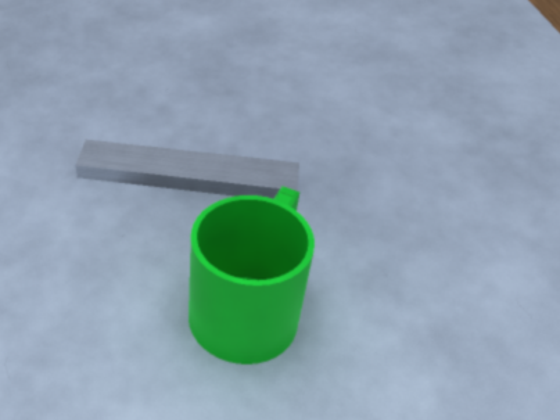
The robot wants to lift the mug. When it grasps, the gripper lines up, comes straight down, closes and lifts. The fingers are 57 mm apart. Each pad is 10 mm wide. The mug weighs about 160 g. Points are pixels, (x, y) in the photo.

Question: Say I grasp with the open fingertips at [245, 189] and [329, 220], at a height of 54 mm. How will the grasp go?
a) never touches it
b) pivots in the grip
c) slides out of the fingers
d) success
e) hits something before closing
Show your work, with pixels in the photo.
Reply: Way in: clear.
The fingers overlap it by 9 mm from their tips.
Width at the pads: 11 mm
Once gripped, the pads press on it head-on.
Weight: about 160 g
Center of mass: [250, 279], 48 mm horizontally from the middle of where it's gripped
The pads can hold that.
Answer: d
